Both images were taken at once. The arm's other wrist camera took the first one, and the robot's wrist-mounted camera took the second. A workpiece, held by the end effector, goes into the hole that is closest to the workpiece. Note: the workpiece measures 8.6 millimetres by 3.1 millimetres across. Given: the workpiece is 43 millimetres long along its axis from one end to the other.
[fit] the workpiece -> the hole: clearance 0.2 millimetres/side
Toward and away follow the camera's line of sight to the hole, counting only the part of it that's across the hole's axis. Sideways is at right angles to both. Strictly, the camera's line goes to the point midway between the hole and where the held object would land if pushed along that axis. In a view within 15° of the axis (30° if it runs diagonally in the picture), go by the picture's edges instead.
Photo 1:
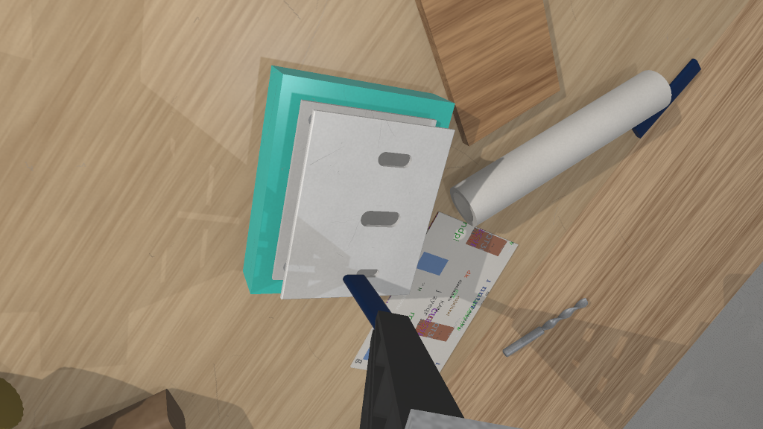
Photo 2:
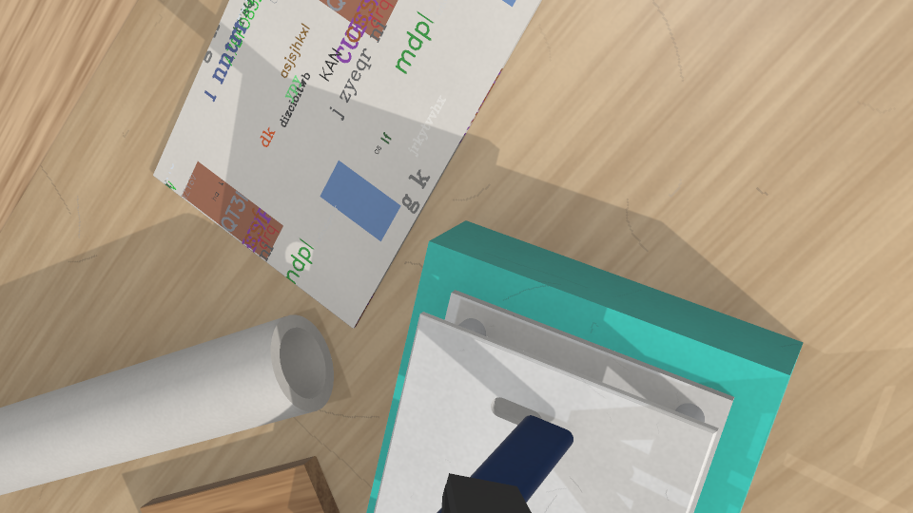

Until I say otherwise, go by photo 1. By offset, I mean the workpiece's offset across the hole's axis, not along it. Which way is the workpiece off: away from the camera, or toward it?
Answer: toward
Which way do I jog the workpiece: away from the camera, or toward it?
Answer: away
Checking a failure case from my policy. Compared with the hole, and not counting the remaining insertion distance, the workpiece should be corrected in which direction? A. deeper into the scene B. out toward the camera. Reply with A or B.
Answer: A
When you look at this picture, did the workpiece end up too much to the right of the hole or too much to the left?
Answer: left
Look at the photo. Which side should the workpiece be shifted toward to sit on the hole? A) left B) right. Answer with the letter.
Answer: B
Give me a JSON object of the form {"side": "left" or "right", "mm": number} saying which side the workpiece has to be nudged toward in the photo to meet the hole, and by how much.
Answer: {"side": "right", "mm": 5}
